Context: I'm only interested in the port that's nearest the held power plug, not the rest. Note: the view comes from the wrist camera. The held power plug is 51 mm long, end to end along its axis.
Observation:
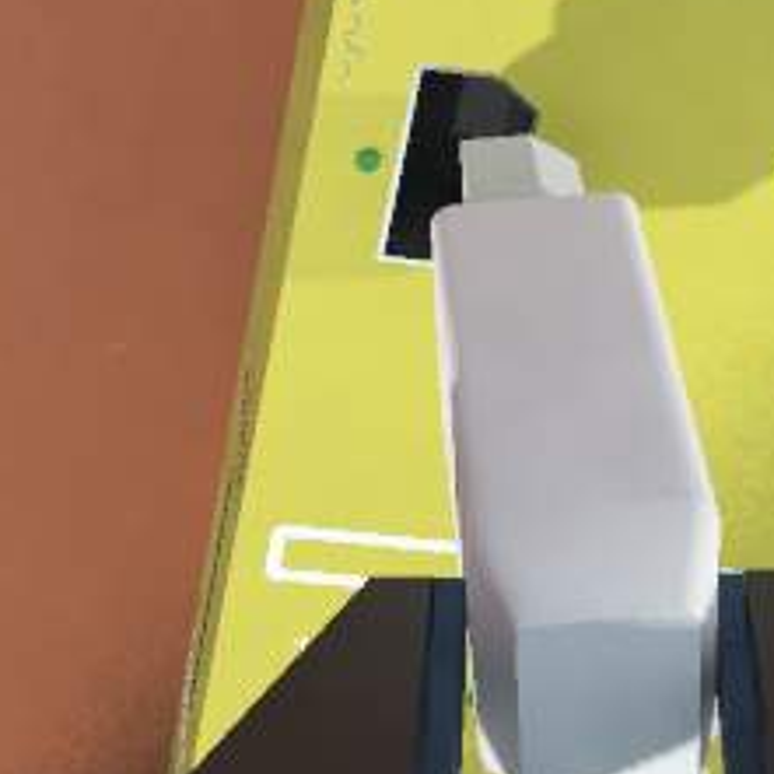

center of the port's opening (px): (460, 171)
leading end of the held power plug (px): (521, 228)
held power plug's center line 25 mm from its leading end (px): (558, 431)
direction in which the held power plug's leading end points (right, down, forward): [-0.12, -0.47, 0.87]
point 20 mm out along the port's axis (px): (473, 323)
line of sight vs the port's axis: 33.2 degrees
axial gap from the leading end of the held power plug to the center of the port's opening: 5.6 mm
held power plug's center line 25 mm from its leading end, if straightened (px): (547, 436)
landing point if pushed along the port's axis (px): (516, 188)
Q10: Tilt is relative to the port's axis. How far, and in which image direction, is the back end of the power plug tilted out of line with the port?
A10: 1.8° to the right
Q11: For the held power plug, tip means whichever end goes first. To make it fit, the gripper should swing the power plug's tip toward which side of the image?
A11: Right
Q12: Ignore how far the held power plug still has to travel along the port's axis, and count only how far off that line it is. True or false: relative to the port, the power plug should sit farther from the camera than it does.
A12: False
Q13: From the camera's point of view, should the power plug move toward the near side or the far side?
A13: Toward the near side.
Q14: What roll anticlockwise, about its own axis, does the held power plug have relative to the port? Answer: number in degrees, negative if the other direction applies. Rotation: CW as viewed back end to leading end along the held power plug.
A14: +13.2
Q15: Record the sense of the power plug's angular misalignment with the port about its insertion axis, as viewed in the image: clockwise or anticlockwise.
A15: anticlockwise
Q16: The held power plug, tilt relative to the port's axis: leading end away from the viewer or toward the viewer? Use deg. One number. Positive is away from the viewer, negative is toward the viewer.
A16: +0.6
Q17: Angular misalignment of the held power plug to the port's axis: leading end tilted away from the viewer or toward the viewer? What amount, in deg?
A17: 0.6 degrees away
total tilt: 1.9 degrees
